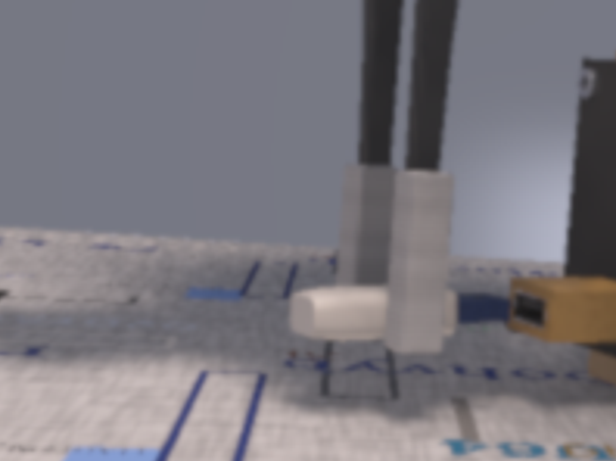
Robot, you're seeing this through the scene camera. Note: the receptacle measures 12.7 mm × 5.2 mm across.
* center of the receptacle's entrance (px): (529,309)
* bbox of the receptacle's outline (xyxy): [513, 291, 546, 327]
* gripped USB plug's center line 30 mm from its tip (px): (352,312)
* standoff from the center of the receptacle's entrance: 5.3 mm
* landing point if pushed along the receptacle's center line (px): (521,306)
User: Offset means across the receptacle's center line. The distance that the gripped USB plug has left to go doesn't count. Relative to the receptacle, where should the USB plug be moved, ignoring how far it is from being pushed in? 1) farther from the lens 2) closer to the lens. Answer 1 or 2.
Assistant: 2
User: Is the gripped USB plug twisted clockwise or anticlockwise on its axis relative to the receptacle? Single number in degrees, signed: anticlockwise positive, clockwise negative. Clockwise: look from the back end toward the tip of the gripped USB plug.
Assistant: 2
